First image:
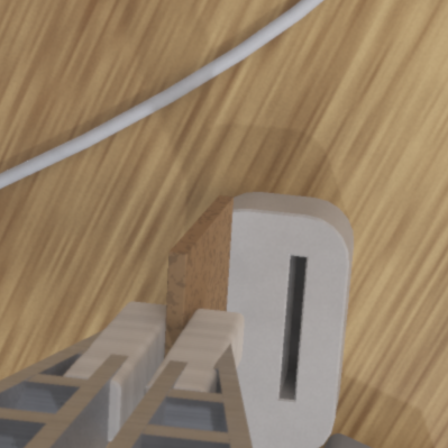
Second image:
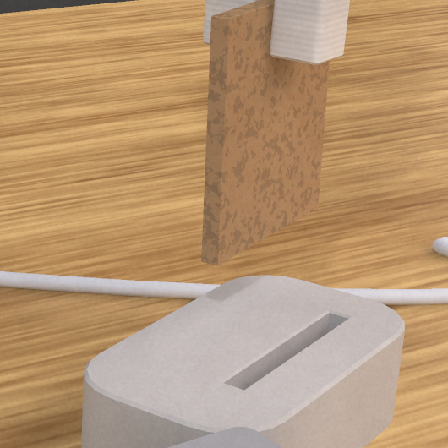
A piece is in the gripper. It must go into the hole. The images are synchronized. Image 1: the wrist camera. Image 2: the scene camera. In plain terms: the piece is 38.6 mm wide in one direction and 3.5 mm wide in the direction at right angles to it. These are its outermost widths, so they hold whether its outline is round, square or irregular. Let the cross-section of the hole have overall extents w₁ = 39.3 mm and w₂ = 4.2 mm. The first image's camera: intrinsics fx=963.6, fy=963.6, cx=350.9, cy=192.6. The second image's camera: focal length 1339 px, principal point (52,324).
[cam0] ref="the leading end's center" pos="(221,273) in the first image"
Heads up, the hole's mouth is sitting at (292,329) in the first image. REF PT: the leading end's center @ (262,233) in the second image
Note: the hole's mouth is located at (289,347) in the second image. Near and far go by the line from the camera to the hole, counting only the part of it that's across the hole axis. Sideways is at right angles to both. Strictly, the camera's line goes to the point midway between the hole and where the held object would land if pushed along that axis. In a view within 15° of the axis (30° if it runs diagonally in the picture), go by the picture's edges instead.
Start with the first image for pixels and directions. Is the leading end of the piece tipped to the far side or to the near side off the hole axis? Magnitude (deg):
near side, 1°

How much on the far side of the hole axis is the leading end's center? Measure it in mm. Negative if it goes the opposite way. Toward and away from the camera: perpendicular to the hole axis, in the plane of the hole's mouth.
-10.4

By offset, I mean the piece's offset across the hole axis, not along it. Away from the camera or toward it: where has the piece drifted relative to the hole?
Toward it

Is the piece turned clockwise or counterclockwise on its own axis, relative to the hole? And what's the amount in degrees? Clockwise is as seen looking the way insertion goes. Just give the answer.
0°

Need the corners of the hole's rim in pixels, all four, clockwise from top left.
(290,255), (306,257), (294,400), (278,398)

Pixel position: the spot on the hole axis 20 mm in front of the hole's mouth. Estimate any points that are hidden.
(281,359)

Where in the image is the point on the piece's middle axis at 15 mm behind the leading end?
(208,294)

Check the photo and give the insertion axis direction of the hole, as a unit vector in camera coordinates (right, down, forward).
[0.06, -0.22, 0.97]

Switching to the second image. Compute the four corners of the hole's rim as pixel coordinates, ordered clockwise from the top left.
(222,381), (329,310), (349,316), (243,388)

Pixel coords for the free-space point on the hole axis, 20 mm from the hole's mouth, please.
(299,244)

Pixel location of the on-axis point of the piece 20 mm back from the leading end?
(268,134)

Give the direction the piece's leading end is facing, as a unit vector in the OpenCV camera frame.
[0.01, 0.91, 0.42]

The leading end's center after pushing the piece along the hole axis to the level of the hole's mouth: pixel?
(257,294)

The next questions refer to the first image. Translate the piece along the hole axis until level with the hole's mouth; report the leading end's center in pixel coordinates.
(231,257)

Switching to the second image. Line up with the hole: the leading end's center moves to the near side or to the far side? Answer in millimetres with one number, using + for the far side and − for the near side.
-23.3
